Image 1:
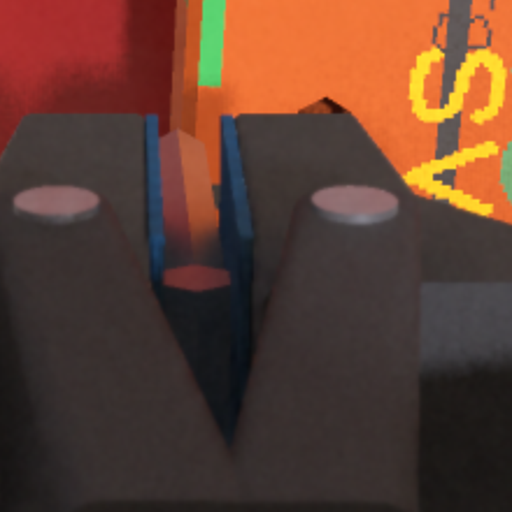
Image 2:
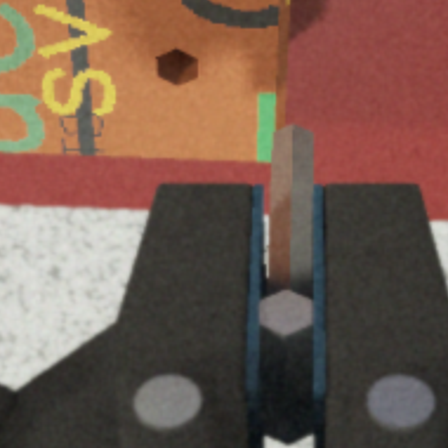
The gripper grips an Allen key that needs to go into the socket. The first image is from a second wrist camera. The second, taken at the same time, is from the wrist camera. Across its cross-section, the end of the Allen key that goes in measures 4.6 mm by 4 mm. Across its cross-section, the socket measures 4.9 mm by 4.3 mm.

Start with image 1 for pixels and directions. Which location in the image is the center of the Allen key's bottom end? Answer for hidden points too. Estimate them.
(177, 157)
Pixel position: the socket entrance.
(324, 125)
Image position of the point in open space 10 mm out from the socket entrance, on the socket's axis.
(336, 164)
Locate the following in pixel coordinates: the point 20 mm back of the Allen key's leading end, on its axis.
(187, 244)
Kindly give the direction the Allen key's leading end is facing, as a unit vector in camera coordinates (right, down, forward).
[0.01, -0.26, 0.96]
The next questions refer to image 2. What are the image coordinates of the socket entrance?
(177, 67)
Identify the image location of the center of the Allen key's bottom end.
(293, 139)
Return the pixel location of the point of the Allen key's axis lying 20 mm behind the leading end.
(290, 290)
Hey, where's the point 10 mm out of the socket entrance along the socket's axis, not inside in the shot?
(170, 130)
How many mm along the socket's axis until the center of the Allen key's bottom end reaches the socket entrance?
10.5 mm
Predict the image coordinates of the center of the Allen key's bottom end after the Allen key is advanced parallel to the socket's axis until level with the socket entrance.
(294, 73)
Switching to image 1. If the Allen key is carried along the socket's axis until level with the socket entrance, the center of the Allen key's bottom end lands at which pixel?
(173, 117)
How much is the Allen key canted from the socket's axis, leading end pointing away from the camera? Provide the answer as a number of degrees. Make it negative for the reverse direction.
+1
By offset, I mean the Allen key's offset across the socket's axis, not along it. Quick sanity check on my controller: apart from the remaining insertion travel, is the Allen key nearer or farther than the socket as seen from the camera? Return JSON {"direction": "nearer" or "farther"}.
{"direction": "nearer"}
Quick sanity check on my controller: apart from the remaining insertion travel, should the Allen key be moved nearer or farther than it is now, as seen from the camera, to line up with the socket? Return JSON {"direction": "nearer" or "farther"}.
{"direction": "farther"}
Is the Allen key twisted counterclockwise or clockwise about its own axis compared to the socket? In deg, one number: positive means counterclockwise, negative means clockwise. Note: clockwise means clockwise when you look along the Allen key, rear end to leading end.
+3
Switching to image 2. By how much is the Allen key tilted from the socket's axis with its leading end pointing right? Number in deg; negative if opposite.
0
